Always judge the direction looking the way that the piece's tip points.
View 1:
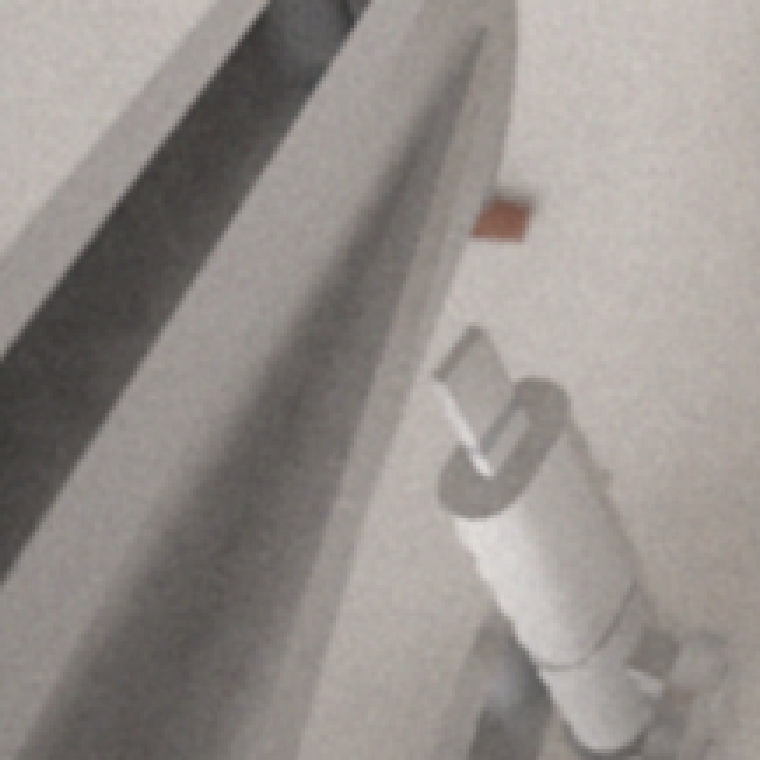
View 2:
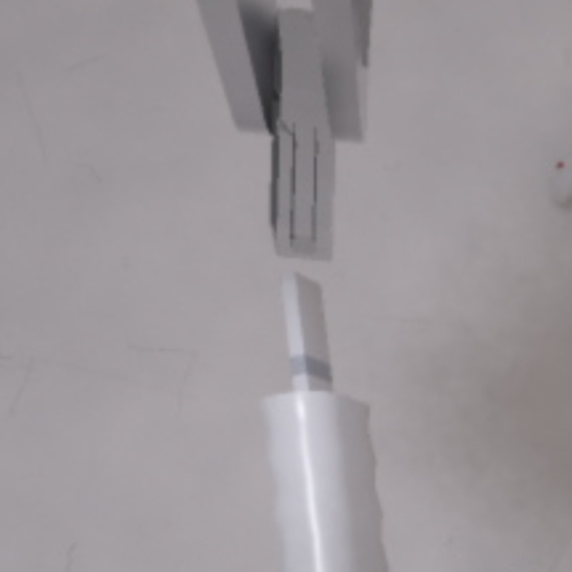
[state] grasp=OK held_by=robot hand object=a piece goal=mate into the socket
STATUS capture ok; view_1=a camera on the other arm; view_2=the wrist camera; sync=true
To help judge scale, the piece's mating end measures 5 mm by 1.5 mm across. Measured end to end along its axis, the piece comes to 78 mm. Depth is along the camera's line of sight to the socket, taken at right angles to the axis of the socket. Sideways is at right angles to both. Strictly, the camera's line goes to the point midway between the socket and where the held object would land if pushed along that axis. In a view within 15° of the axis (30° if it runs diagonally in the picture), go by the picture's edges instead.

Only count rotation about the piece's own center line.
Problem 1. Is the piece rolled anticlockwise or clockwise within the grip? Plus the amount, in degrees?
anticlockwise, 7°
